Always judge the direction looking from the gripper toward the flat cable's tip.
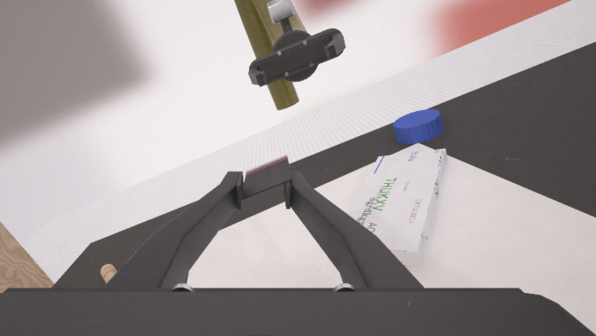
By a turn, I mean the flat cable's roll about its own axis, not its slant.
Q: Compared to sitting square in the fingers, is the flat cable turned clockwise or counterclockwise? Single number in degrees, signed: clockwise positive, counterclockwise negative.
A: -23
